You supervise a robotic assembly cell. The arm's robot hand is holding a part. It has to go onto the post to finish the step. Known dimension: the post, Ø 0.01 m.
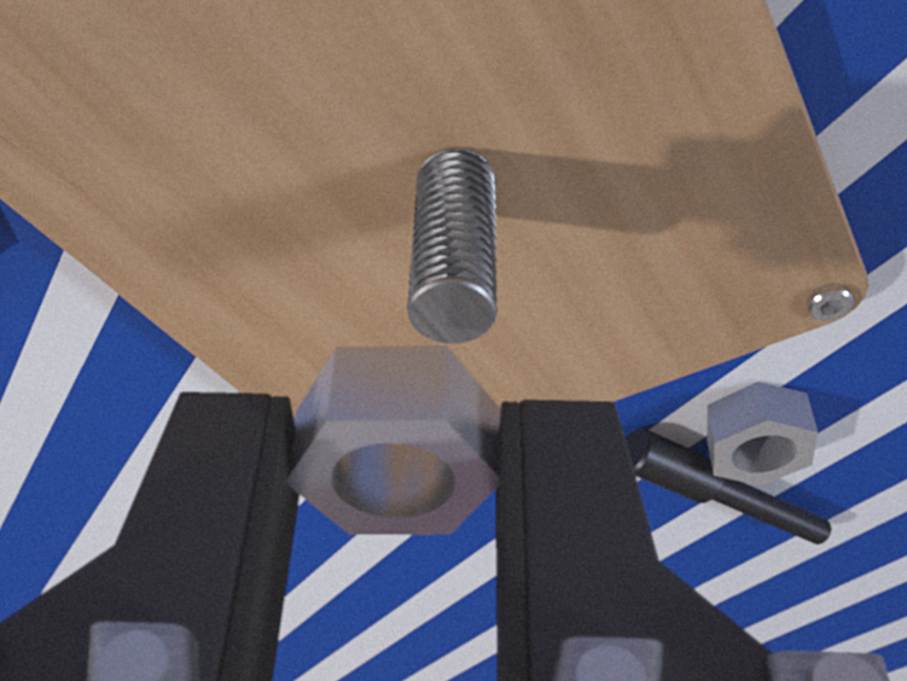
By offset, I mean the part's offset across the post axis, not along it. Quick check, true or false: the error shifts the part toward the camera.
True
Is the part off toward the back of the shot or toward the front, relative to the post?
Toward the front
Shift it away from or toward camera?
Away
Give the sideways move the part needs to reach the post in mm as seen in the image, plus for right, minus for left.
+4.9 mm
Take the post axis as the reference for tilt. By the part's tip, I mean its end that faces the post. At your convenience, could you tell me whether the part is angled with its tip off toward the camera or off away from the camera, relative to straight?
Away
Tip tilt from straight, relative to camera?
2° away from the camera.
